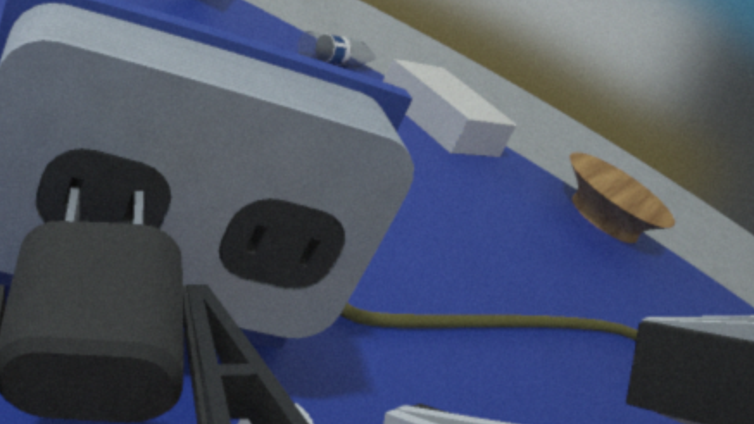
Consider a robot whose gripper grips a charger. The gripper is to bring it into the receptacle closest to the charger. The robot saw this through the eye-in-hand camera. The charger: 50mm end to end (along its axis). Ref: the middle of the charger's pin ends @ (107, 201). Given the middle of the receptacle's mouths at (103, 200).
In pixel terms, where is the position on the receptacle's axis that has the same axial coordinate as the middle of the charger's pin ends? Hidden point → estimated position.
(102, 209)
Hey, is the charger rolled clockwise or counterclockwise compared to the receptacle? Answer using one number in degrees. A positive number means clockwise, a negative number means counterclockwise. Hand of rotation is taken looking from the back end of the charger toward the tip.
-16
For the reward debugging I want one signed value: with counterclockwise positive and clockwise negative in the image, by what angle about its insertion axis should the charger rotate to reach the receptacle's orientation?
-16°
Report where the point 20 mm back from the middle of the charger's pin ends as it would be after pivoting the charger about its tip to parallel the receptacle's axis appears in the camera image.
(105, 261)
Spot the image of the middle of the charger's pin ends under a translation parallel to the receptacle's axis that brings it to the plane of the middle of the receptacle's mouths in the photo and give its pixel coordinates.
(107, 192)
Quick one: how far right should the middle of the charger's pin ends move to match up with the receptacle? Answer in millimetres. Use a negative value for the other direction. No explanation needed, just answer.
-0.8
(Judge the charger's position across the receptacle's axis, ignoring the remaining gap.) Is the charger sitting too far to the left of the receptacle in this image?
No
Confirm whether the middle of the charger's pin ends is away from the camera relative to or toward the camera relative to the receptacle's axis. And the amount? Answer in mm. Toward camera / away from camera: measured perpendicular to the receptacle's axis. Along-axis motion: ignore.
1.9 mm toward
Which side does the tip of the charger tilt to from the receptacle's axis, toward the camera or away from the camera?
Toward
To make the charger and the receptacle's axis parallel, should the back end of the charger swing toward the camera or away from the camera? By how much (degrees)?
2 degrees toward
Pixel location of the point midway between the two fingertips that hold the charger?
(93, 294)
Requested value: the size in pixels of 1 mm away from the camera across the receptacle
4.1
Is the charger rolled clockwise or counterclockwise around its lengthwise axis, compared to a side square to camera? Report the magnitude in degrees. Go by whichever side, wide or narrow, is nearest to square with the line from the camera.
5 degrees counterclockwise
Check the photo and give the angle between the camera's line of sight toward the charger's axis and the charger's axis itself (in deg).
35
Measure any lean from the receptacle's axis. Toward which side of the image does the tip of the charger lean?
Right
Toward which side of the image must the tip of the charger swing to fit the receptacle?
Left
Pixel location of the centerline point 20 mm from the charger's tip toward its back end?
(100, 265)
